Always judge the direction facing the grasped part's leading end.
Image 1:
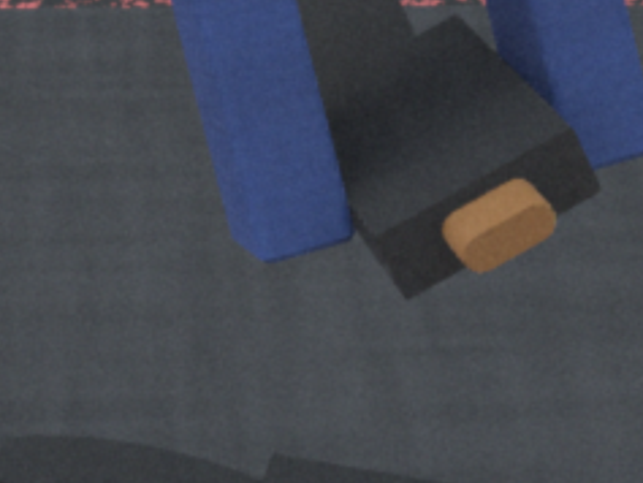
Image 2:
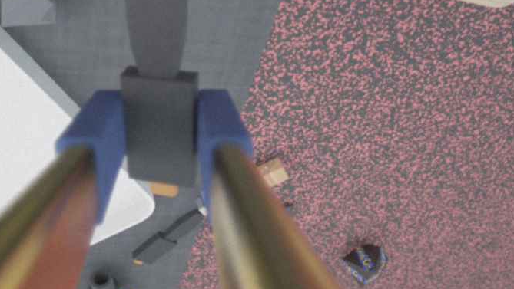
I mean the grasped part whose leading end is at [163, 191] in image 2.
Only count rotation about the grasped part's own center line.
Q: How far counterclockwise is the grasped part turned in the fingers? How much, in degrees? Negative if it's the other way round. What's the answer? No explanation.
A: 14

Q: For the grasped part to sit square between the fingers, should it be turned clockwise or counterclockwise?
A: Clockwise

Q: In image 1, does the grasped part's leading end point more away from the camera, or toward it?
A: Toward
